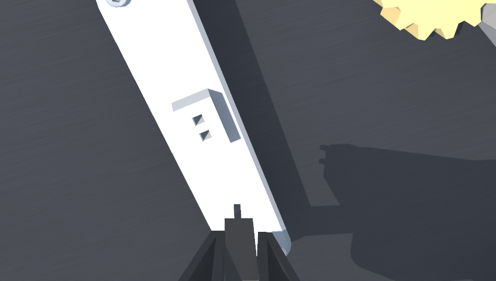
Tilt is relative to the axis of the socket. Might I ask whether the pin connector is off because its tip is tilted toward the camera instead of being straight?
No

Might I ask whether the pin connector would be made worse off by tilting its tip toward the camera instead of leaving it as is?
No

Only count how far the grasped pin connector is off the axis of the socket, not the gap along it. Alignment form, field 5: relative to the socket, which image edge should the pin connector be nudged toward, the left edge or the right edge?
Left edge

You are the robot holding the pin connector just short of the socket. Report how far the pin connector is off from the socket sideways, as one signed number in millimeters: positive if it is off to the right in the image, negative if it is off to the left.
+2.0 mm

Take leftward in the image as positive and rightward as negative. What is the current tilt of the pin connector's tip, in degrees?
-8°

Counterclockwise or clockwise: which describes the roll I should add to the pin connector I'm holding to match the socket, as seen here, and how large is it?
Counterclockwise, 21°.

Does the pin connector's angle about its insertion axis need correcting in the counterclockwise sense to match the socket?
Yes.

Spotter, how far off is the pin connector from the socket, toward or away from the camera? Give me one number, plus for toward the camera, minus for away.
-11.4 mm
